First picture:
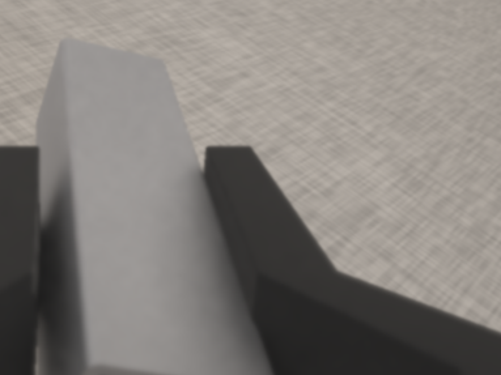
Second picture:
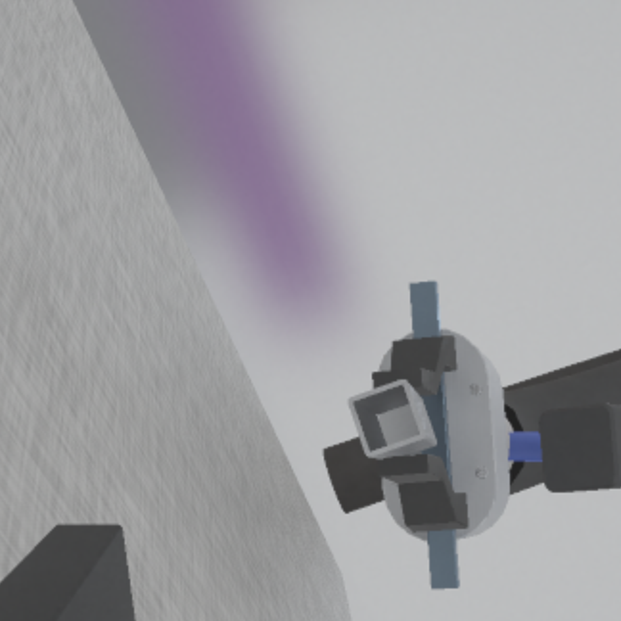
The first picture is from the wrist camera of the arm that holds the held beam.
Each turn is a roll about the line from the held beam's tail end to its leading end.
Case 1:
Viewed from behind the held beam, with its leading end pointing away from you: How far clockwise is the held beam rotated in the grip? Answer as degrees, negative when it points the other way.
15
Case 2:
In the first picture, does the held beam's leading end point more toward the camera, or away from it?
Away
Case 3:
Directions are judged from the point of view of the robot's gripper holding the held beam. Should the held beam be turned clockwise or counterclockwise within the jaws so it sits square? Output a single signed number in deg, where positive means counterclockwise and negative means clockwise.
15
